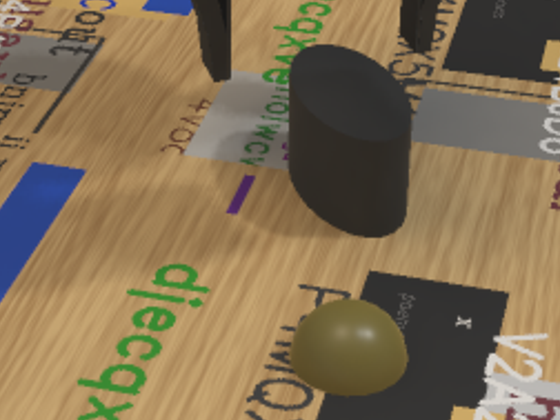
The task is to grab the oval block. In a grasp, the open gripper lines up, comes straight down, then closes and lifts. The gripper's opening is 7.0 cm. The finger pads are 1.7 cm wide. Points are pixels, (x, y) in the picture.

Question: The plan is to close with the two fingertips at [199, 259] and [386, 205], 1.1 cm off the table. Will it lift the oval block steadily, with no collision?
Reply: No
